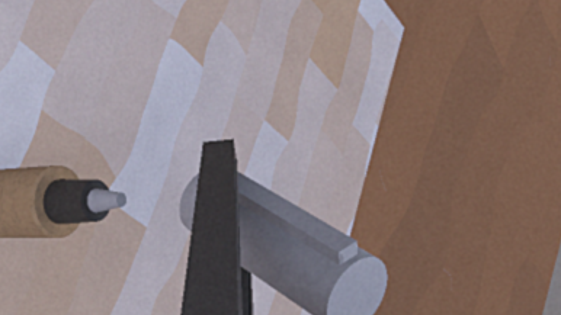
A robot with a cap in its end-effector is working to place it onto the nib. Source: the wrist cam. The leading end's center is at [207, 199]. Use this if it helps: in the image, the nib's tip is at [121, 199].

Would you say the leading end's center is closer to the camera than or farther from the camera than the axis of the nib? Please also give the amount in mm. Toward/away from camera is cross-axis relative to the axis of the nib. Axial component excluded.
farther, 4 mm
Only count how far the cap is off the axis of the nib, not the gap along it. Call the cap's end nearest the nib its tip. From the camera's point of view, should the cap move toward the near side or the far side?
Toward the near side.
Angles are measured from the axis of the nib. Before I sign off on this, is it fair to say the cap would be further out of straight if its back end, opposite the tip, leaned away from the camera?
No
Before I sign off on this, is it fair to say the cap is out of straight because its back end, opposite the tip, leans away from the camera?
No
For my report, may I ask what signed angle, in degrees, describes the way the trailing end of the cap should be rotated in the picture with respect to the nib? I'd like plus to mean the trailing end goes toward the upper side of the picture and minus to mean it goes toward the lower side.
+24°
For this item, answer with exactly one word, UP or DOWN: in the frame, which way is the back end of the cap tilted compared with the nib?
DOWN
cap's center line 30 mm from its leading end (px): [315, 268]
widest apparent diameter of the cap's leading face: 71 px
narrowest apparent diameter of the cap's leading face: 49 px
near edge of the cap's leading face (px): [180, 197]
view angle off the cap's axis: 46°
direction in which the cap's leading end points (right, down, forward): [-0.62, -0.32, 0.72]
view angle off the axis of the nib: 45°
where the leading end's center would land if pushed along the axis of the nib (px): [135, 201]
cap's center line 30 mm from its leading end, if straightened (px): [342, 195]
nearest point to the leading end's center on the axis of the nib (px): [192, 197]
